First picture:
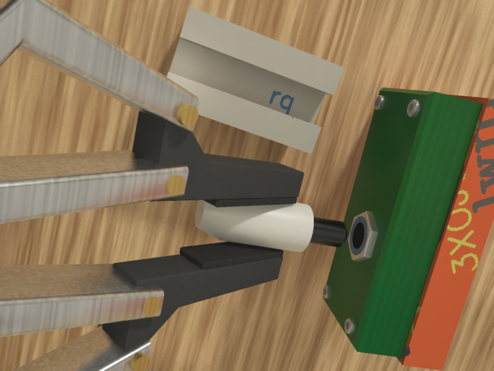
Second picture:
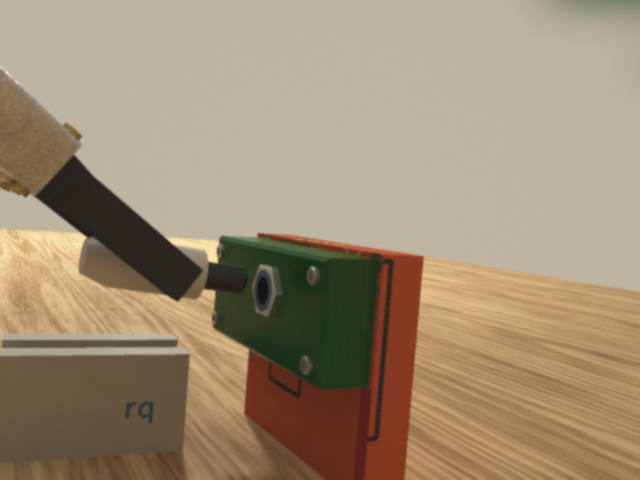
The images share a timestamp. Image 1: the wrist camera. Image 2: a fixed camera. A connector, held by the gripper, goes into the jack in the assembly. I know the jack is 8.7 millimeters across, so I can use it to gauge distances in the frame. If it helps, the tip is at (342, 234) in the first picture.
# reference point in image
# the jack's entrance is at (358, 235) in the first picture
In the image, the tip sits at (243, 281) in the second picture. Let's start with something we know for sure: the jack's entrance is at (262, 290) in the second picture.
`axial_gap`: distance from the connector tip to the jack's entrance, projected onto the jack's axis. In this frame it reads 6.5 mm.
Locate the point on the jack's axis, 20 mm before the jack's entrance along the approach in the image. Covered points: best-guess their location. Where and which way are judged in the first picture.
(299, 225)
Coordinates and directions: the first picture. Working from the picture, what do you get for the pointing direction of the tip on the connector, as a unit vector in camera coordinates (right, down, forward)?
[0.93, 0.18, 0.31]
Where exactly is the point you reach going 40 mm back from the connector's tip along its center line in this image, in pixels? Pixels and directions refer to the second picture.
(107, 259)
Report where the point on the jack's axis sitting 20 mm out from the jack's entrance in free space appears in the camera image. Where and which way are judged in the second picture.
(199, 289)
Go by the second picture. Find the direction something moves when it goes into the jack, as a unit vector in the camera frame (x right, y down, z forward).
[0.87, 0.05, 0.49]
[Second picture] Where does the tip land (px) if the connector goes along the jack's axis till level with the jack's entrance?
(263, 281)
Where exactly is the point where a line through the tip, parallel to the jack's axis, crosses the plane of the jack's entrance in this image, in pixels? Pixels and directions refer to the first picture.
(361, 238)
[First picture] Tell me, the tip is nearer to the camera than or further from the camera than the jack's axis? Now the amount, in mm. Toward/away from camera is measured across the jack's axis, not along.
Nearer, 2.7 mm
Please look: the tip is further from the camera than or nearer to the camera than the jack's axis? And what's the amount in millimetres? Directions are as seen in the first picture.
Nearer, 2.7 mm
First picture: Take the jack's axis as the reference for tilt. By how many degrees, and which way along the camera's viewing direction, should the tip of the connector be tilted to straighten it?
7° toward the camera
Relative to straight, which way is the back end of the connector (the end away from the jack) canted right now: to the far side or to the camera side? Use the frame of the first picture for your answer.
Camera side
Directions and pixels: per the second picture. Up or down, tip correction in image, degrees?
Up 7°
